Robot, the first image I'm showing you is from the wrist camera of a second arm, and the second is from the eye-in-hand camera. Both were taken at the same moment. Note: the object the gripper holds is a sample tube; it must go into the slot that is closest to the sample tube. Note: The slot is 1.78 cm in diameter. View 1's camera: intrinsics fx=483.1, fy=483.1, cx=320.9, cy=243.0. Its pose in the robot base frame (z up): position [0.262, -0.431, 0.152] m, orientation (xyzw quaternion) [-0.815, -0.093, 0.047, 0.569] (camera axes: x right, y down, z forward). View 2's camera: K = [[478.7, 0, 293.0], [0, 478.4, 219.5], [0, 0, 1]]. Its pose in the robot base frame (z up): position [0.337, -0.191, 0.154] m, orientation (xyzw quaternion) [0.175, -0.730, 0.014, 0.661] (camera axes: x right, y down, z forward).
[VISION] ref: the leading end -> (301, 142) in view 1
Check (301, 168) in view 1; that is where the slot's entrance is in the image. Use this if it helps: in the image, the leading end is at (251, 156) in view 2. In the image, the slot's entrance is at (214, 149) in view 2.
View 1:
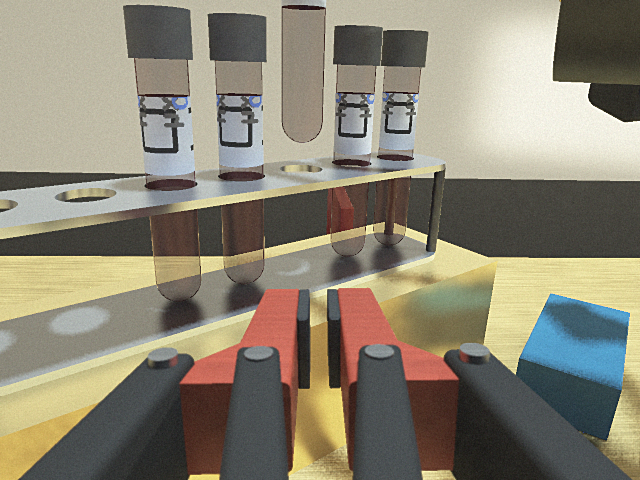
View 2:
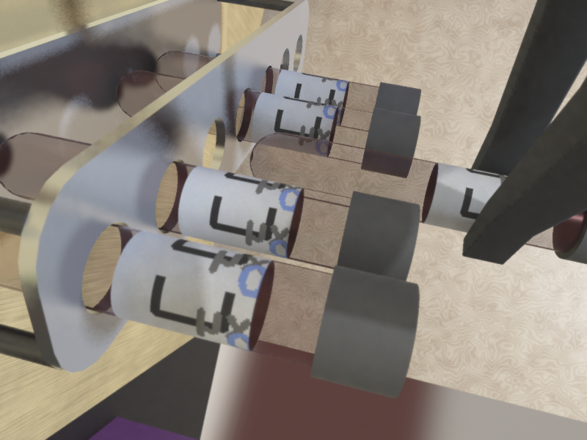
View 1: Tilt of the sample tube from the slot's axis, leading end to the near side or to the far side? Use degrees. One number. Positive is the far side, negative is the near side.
0.0
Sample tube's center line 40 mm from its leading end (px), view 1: (303, 35)
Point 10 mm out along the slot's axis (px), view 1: (301, 144)
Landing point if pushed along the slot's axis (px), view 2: (214, 149)
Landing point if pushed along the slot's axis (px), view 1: (301, 168)
